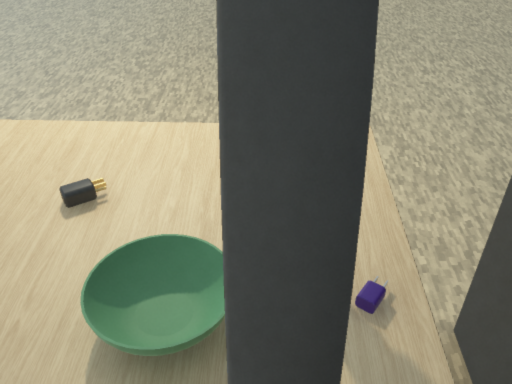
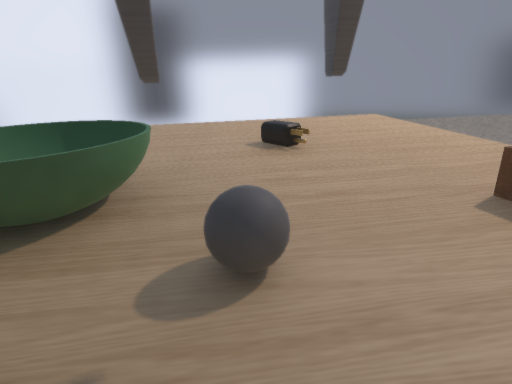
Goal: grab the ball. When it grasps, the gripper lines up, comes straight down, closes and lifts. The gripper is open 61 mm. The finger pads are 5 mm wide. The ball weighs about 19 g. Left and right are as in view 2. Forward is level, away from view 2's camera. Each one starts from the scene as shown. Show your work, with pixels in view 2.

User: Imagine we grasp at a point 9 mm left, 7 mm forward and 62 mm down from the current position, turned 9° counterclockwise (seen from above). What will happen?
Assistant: Open fingertips: (164, 249) and (294, 215)
Their height above the table: 22 mm
Way in: clear.
The fingers overlap it by 17 mm from their tips.
Width at the pads: 37 mm
Once gripped, the pads press on it about 10° from head-on.
Weight: about 19 g
Center of mass: (247, 228), 4 mm horizontally from the middle of where it's gripped
The pads can hold that.
Answer: It's held firmly, and lifts cleanly.

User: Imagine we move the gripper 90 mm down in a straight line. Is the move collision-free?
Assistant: Path of the gripper's tip: (250, 79) to (258, 295)
Height above the table: 83 mm to -7 mm
After 84 mm, a finger hits the table at (187, 303).
Answer: No
